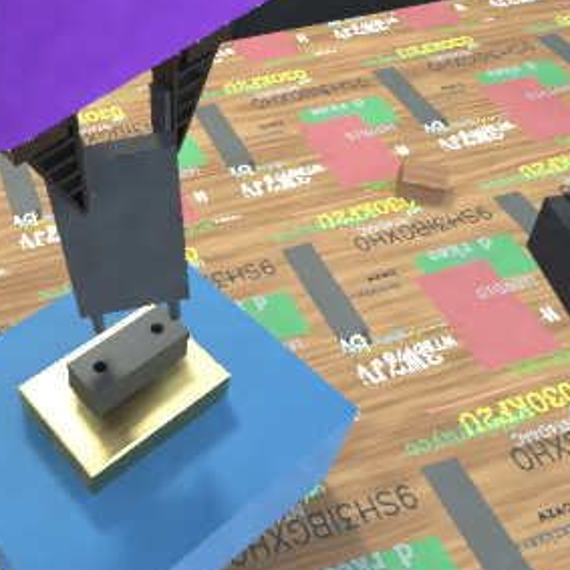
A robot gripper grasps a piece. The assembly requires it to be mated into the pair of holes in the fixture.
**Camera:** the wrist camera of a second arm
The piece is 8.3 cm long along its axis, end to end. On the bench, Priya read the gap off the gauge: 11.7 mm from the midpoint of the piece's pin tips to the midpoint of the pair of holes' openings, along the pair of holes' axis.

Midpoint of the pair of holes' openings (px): (129,347)
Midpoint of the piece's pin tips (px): (137,323)
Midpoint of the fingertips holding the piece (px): (124,177)
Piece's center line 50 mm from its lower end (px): (121,229)
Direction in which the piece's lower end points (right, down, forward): [0.15, 0.68, 0.72]
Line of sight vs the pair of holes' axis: 34.8°
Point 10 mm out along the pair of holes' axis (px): (129,332)
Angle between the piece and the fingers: 7.1°
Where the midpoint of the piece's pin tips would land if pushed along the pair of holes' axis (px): (137,341)
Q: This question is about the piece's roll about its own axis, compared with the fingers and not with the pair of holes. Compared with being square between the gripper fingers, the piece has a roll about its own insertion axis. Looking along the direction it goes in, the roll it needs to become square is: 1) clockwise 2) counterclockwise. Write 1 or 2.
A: 2
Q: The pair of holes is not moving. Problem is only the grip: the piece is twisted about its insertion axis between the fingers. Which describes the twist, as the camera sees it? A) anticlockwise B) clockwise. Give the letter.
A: B
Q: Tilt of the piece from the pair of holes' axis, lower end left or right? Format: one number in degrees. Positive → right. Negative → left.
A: 7.4
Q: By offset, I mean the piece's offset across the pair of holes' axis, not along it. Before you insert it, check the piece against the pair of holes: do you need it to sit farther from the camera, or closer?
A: Closer
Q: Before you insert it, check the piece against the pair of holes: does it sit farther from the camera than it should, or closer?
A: Farther
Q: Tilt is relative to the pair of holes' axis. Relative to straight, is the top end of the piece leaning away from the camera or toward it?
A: It leans 2.8 degrees away from the camera.
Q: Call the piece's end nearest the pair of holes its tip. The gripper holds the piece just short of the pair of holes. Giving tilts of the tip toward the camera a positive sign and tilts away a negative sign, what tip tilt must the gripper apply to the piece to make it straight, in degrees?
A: -2.8°
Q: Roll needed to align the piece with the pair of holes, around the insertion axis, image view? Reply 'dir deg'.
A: ccw 31.2
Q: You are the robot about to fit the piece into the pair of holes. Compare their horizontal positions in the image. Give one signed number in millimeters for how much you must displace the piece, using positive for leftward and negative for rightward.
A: +3.1 mm
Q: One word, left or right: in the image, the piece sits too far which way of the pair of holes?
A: right
